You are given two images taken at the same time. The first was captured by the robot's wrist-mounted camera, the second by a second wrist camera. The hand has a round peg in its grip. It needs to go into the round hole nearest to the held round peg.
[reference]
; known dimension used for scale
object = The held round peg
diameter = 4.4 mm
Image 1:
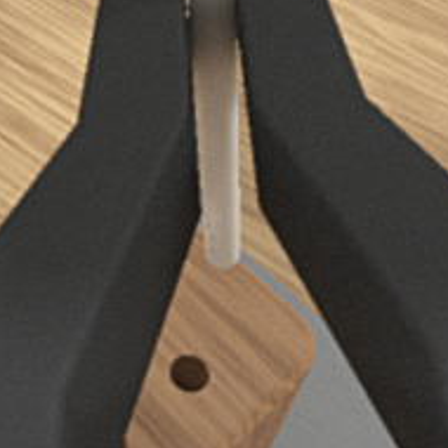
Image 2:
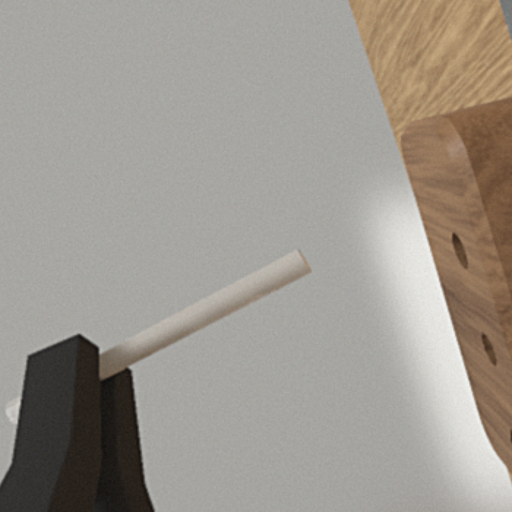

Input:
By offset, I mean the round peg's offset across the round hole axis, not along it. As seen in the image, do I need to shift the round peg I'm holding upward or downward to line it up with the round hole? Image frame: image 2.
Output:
downward

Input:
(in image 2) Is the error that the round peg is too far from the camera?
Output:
Yes

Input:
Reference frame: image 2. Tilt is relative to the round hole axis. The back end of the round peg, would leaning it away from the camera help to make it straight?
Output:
No

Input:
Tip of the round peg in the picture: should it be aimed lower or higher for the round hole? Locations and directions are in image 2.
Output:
lower

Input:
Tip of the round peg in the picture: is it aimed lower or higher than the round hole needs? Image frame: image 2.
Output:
higher
